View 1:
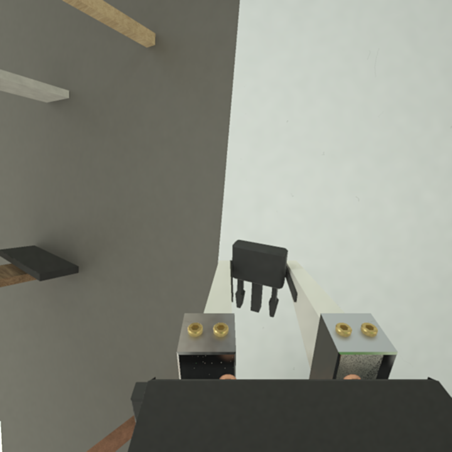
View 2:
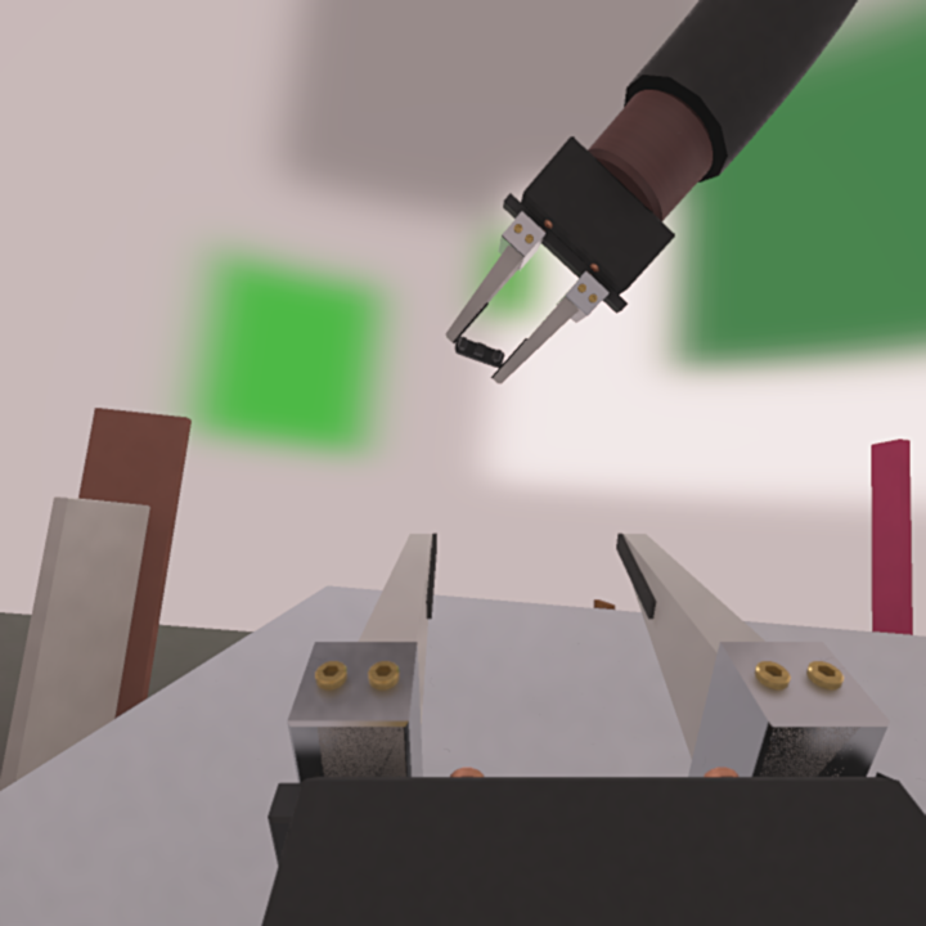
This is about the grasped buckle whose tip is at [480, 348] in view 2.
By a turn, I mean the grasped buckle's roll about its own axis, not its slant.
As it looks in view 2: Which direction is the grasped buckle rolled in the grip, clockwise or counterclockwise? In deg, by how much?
22.3° counterclockwise

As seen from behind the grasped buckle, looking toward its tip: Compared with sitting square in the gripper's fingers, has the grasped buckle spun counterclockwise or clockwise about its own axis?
clockwise

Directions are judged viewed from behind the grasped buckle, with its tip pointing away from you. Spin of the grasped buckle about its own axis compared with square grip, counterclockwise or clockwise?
clockwise

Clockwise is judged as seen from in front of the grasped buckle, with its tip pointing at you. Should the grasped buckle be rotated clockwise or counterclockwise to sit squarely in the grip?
clockwise
